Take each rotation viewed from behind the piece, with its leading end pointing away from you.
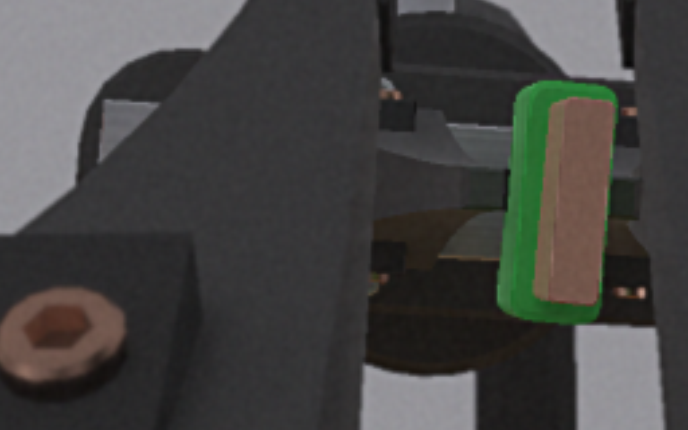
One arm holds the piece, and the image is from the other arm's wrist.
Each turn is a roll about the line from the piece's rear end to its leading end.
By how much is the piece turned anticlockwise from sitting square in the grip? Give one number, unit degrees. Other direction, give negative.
+2
